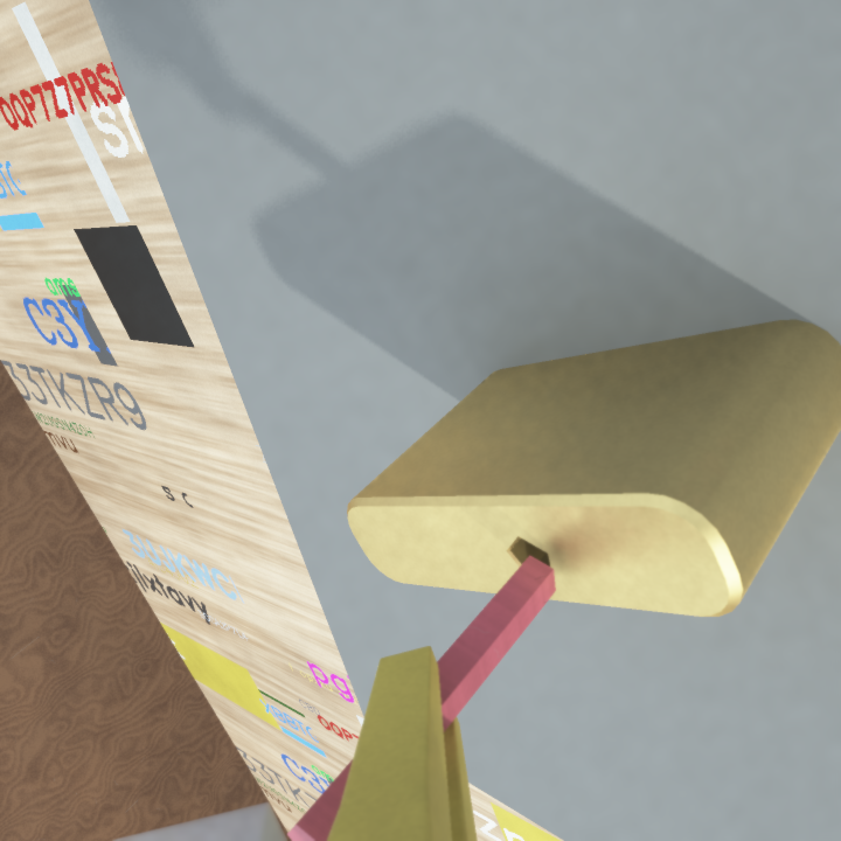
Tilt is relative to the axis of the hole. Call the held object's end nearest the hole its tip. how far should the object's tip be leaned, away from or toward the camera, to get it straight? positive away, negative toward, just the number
-7.6°
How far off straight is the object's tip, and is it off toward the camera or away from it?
7.6°, away from the camera
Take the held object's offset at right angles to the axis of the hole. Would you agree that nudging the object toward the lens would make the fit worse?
Yes
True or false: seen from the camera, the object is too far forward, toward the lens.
True
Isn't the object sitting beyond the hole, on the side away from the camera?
No
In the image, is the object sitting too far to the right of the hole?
Yes
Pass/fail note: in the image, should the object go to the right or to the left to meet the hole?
To the left
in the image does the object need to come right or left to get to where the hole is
left
